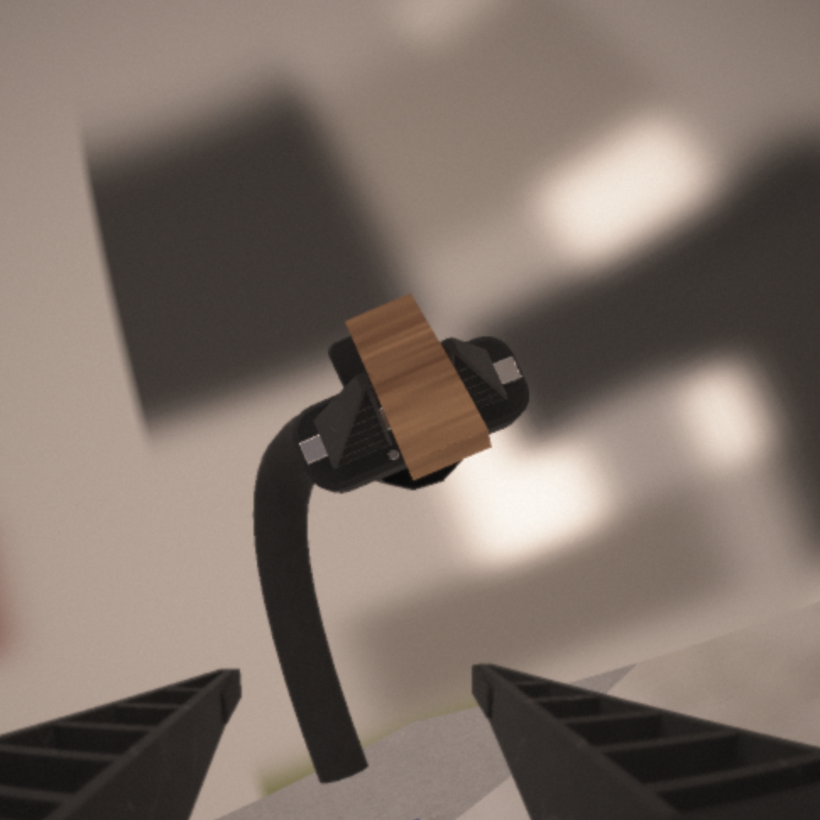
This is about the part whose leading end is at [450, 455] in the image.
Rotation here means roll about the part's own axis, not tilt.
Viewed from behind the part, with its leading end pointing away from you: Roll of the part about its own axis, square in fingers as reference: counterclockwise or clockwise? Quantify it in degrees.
Clockwise, 2°
